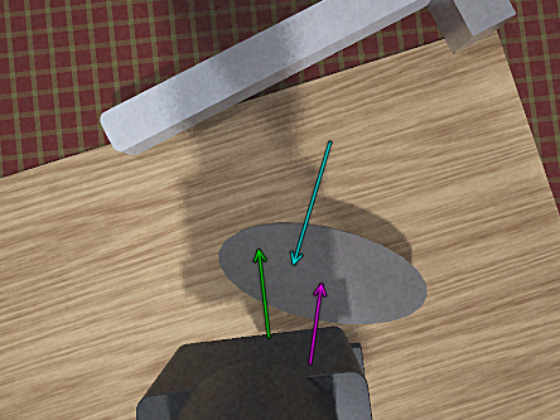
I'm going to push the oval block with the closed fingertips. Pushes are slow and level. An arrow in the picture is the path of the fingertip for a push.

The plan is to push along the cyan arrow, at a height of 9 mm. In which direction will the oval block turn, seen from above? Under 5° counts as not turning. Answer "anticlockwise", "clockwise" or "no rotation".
anticlockwise
